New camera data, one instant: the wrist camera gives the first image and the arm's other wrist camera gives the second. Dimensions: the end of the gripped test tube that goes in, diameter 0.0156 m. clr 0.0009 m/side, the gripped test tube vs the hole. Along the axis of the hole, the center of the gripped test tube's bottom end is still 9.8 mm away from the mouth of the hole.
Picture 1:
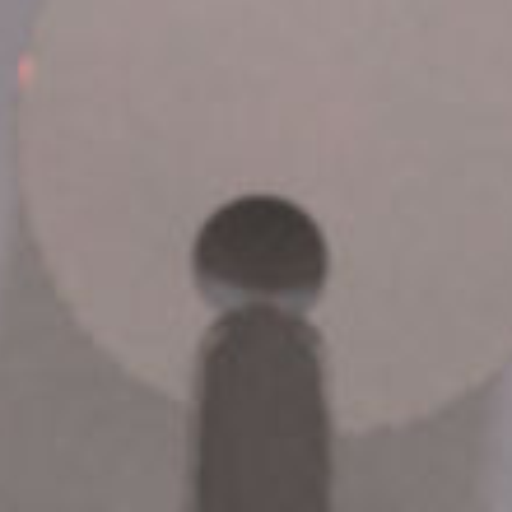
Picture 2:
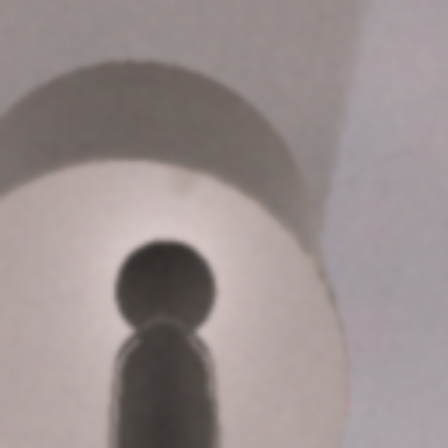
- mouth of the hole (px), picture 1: (260, 263)
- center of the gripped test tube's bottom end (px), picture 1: (261, 304)
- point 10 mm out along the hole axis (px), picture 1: (259, 305)
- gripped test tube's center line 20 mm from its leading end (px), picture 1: (261, 404)
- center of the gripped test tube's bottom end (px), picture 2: (164, 322)
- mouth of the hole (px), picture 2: (165, 290)
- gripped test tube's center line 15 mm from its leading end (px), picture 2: (164, 379)
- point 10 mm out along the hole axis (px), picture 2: (165, 323)
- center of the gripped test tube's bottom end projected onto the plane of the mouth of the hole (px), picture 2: (164, 290)
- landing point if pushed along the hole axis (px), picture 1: (261, 263)
